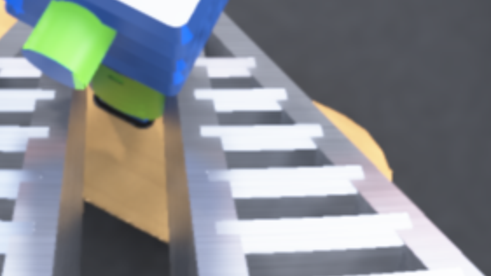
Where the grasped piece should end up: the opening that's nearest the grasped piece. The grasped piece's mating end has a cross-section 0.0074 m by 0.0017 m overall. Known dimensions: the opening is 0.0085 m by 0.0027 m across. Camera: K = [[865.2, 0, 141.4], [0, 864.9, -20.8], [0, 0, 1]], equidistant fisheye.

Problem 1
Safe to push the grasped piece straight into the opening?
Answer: Yes. It's lined up and straight, so slide it straight in.

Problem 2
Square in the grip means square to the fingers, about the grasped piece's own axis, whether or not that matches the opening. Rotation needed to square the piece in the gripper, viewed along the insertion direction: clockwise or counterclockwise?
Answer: Counterclockwise

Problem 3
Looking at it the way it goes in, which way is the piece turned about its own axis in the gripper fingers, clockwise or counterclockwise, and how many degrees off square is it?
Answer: 28.2° clockwise
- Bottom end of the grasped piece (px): [124, 107]
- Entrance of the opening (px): [124, 107]
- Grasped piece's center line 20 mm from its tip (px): [124, 61]
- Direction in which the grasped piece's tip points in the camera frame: [-0.02, 0.40, 0.92]
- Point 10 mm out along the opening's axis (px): [123, 86]

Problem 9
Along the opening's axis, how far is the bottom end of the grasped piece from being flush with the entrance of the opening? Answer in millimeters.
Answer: Can't tell exactly from nearly end-on: roughly 0 to 4 mm. A look from the side would help.
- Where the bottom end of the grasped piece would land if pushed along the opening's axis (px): [124, 107]
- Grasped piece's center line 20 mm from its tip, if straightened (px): [124, 61]
